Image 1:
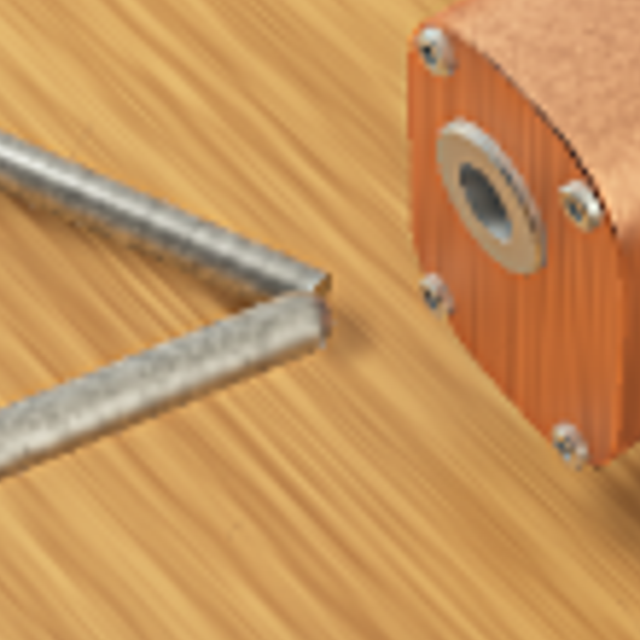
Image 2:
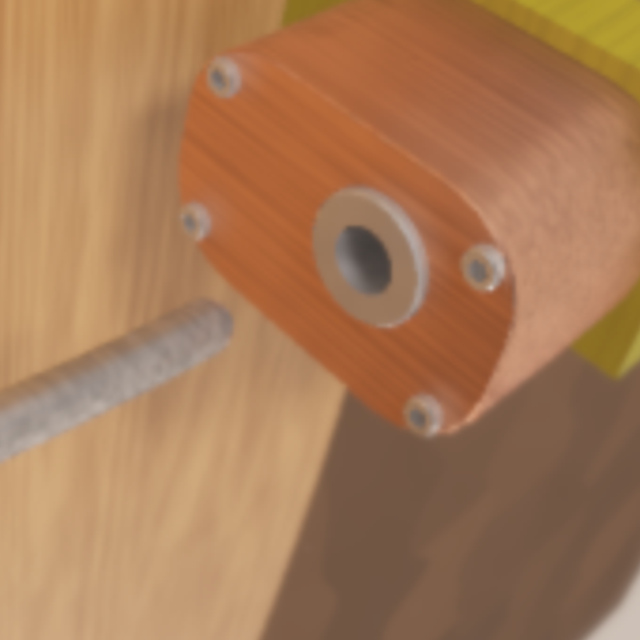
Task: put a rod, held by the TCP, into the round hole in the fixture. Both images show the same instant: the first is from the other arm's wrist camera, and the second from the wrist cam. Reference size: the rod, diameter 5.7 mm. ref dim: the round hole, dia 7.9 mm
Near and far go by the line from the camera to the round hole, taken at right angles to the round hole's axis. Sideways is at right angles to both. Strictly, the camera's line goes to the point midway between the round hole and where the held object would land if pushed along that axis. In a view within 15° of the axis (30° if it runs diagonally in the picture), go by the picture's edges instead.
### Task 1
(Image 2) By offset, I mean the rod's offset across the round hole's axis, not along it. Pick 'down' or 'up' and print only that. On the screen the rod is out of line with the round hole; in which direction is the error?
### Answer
up
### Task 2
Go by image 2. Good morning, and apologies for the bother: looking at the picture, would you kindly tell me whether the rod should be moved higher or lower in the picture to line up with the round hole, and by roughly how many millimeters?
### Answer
Lower, by 1.7 mm
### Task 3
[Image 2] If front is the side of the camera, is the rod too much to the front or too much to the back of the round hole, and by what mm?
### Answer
Too much to the back, 1.1 mm.
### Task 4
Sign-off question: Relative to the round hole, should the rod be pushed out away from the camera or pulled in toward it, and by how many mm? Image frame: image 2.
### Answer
In toward the camera, 1.1 mm
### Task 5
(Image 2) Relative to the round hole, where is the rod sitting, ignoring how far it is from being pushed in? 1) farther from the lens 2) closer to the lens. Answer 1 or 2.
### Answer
1
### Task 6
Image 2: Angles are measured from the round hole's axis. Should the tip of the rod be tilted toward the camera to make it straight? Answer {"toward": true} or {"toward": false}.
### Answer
{"toward": true}
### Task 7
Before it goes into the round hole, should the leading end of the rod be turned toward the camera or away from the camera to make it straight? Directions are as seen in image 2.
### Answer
toward
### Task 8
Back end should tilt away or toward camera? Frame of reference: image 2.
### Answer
away
